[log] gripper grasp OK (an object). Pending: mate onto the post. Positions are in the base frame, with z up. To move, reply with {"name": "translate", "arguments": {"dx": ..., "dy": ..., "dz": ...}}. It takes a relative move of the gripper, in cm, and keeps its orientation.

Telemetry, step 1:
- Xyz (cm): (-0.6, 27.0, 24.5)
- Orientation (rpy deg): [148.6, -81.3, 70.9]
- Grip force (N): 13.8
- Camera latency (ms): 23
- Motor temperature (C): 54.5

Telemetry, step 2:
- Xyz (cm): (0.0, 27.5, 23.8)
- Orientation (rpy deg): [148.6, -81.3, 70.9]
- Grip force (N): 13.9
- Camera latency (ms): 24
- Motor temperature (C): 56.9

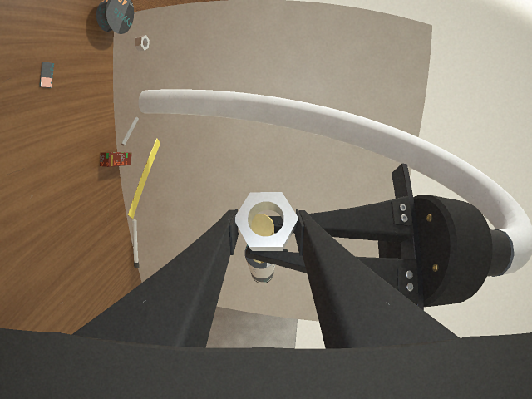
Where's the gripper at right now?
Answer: (0.0, 27.5, 23.8)

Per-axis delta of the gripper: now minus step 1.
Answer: (0.6, 0.5, -0.7)

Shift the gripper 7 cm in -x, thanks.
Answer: {"name": "translate", "arguments": {"dx": -7.0, "dy": 0.0, "dz": 0.0}}

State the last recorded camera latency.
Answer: 24 ms
